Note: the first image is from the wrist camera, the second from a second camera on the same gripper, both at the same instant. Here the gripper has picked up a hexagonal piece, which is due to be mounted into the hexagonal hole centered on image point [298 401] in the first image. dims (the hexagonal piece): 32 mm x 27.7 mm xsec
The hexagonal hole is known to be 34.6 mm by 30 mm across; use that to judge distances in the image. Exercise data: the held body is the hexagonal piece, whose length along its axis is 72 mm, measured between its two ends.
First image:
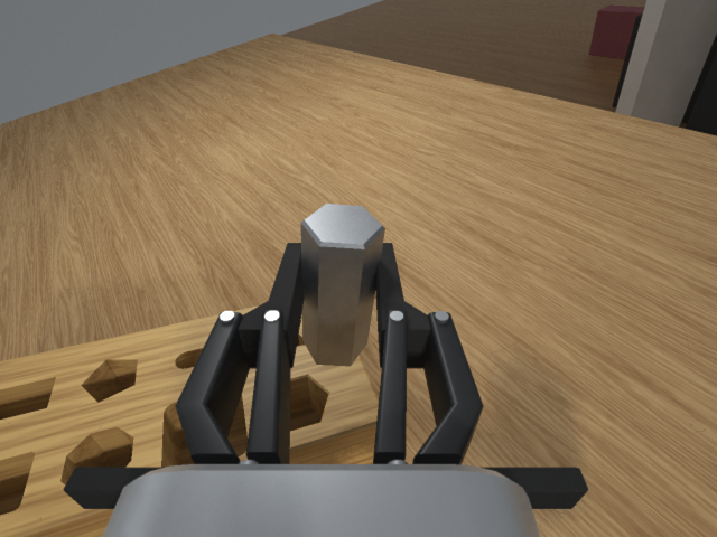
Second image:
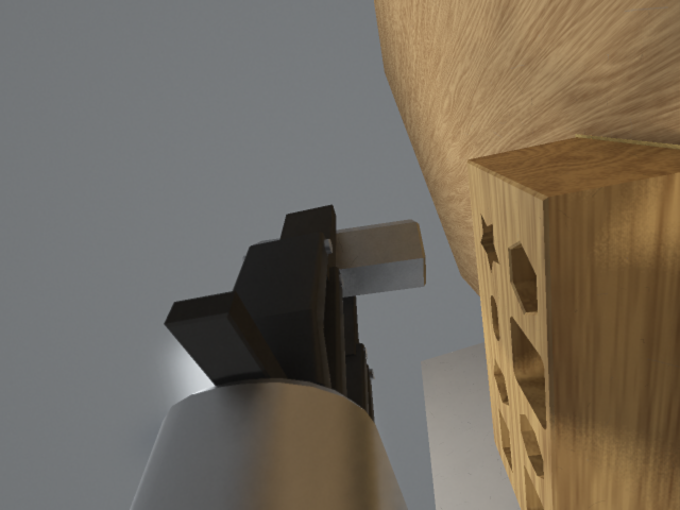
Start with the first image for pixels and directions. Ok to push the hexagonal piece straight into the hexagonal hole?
Not yet. Tilt the hexagonal piece's back end 4° left, pivoting on its tip. Turn it 19° counterclockwise, as seen from its back end. Move the hexagonal piece 21.5 mm left and 3.1 mm closer to the camera. Then push it straight in.
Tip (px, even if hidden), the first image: (334, 343)
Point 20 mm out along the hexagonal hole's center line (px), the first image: (295, 380)
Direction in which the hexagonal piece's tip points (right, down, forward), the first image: [-0.08, 0.75, 0.65]
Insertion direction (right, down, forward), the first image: [-0.02, 0.77, 0.64]
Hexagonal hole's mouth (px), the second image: (521, 279)
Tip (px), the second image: (419, 251)
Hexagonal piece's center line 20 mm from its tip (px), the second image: (374, 257)
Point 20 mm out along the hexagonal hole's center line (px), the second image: (475, 286)
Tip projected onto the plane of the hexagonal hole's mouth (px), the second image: (519, 233)
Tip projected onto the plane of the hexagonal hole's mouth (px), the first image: (336, 391)
